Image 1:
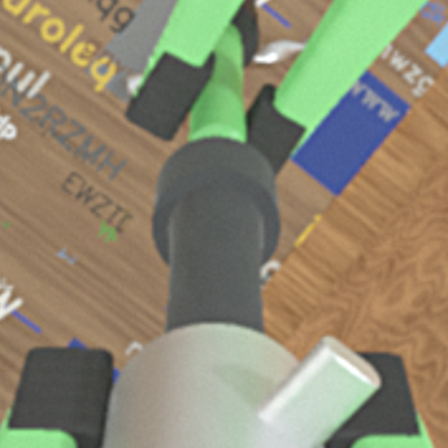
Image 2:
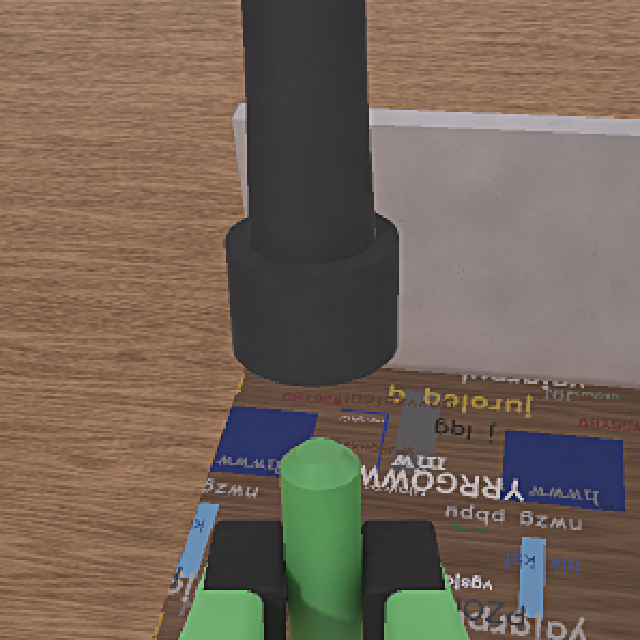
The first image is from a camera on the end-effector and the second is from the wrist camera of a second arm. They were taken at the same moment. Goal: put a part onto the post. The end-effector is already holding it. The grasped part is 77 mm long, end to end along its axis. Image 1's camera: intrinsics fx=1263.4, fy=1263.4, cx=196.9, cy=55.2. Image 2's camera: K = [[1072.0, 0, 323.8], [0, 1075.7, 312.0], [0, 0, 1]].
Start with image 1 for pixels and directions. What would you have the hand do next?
It's lined up and straight, so slide it straight on.
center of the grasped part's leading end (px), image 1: [216, 191]
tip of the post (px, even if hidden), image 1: [216, 156]
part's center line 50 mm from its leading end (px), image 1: [214, 382]
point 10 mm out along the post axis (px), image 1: [216, 181]
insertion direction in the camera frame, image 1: [0.02, -0.30, 0.95]
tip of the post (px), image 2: [319, 451]
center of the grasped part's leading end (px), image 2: [315, 343]
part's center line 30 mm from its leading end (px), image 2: [305, 56]
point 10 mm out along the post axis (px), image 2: [316, 373]
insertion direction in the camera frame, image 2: [0.03, 0.88, 0.47]
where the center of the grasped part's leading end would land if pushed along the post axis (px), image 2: [319, 451]
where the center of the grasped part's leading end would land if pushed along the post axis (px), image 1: [216, 156]
